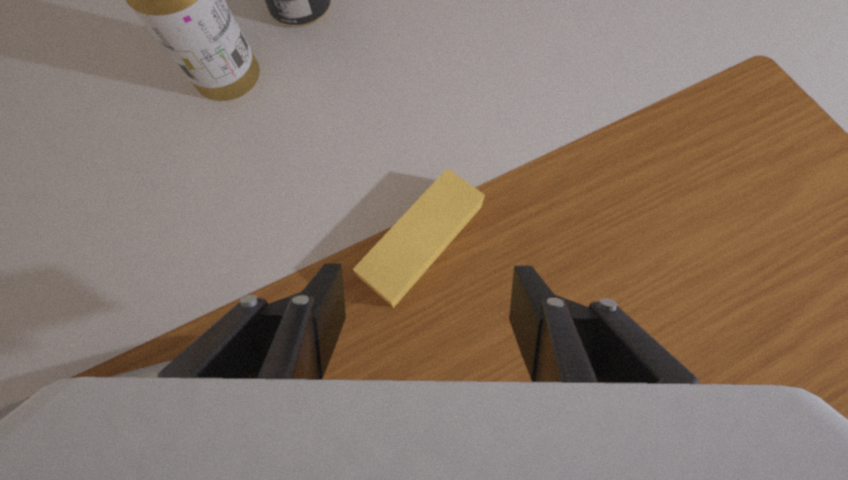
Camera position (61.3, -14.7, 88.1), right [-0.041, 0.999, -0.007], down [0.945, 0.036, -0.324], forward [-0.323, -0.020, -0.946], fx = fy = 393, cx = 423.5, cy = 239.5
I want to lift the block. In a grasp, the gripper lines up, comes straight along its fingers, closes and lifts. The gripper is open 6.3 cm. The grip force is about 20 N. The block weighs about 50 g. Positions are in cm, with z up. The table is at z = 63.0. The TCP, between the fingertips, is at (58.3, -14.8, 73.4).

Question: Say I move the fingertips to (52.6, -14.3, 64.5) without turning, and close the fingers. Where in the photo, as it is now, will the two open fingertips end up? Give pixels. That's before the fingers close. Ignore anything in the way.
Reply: (388, 231) and (487, 232)

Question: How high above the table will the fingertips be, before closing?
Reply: 1.5 cm

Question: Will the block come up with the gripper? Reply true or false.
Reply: false

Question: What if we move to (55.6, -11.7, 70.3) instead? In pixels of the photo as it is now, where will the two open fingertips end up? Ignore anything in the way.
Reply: (428, 250) and (562, 251)

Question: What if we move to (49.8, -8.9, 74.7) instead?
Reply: (501, 87) and (654, 88)

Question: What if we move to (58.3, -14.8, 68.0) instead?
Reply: (365, 313) and (489, 314)

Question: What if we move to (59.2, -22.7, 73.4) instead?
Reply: (131, 306) and (299, 308)
